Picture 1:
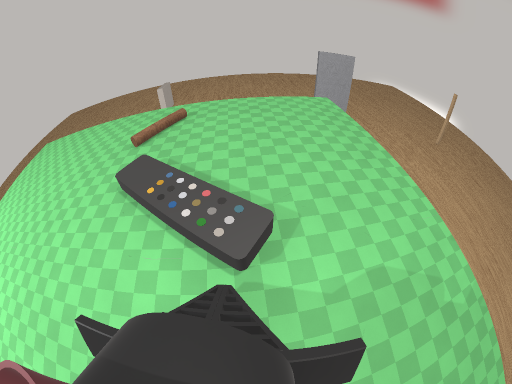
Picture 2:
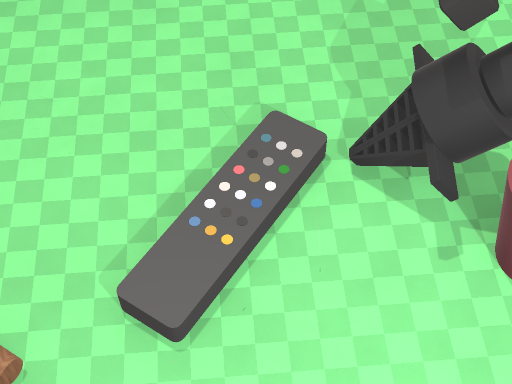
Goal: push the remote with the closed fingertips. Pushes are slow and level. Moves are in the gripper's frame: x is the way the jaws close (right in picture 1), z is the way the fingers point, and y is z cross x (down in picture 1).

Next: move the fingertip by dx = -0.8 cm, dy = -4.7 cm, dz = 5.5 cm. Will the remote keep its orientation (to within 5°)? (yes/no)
no

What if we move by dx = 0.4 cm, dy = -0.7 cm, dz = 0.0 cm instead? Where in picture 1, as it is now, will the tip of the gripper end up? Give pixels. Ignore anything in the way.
(230, 281)
